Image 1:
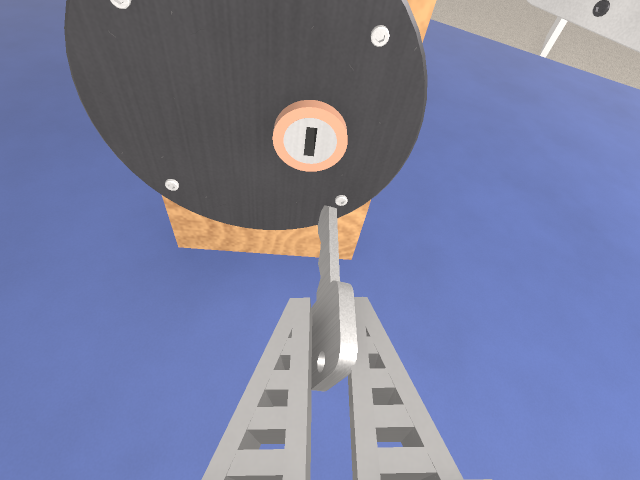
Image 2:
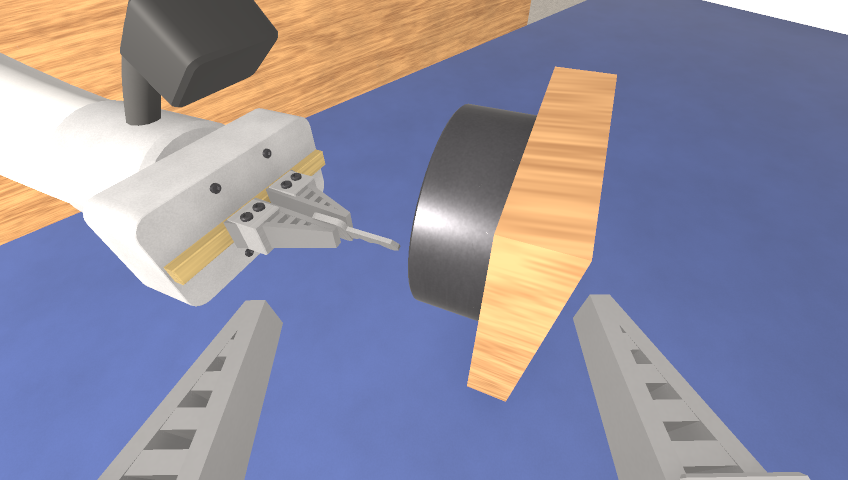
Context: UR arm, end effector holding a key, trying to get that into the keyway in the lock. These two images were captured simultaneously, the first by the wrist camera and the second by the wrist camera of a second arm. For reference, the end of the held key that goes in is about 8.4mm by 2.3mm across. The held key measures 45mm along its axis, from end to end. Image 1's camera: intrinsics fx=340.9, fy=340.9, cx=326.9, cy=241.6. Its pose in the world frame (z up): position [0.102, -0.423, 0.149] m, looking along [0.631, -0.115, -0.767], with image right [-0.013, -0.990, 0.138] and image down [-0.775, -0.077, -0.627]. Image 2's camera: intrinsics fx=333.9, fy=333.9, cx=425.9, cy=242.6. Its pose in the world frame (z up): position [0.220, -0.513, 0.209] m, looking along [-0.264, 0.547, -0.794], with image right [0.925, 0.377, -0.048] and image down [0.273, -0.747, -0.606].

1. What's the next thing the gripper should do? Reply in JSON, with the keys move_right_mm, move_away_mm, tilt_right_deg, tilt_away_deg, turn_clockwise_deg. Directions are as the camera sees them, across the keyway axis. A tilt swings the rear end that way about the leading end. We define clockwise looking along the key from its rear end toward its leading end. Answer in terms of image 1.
{"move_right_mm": -4.5, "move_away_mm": -12.1, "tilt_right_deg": 0, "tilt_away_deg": 0, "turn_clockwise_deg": -15}
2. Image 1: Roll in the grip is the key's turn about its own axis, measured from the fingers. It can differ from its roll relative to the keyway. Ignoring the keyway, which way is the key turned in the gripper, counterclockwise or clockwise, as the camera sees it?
It's turned clockwise in the gripper.
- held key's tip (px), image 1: (326, 209)
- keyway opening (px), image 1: (310, 142)
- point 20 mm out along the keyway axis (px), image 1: (308, 192)
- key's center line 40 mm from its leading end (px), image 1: (328, 353)
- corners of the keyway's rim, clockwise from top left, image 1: (306, 126), (317, 128), (313, 156), (303, 155)
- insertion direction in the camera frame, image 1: [-0.01, -0.78, 0.63]
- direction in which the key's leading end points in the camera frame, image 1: [-0.01, -0.78, 0.63]
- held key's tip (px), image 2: (399, 247)
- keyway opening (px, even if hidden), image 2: (429, 230)
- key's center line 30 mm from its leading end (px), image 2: (344, 230)
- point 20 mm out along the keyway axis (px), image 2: (388, 218)
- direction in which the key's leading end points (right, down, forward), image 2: [0.92, 0.27, -0.26]
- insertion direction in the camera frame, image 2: [0.92, 0.27, -0.26]
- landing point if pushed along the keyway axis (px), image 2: (425, 255)
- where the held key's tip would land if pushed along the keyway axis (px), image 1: (326, 177)
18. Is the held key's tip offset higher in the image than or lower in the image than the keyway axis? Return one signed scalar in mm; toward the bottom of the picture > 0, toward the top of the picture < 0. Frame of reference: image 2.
11.3
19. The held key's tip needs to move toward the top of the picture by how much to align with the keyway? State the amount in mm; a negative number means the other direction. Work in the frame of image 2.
11.3
